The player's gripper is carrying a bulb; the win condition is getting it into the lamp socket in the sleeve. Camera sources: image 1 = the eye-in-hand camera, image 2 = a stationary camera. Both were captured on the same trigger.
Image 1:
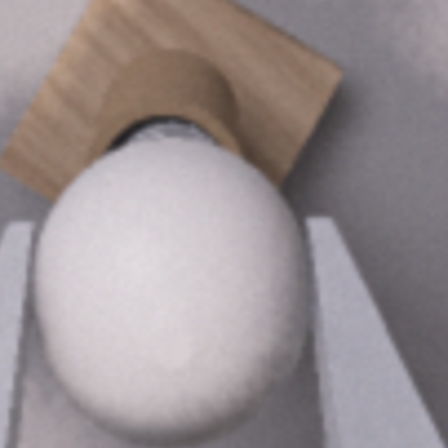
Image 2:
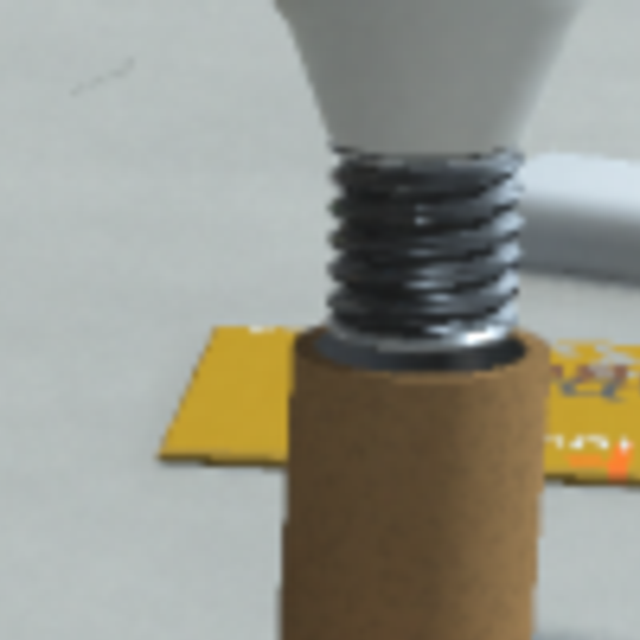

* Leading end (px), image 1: (170, 185)
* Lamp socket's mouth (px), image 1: (164, 184)
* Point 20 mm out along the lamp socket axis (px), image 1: (158, 243)
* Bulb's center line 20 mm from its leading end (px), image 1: (170, 249)
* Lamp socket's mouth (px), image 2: (421, 347)
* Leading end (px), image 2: (421, 329)
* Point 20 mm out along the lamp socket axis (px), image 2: (438, 65)
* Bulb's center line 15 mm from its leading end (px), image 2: (428, 119)
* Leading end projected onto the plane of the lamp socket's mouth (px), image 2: (420, 349)
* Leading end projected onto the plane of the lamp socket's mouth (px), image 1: (170, 181)

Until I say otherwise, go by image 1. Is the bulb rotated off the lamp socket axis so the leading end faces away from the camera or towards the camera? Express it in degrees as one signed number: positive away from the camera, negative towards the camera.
-1

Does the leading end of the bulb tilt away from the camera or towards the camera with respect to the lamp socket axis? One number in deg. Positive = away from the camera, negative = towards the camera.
-1

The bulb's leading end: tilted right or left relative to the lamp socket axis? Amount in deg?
1° left

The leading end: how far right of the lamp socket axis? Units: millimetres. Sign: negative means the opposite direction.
1
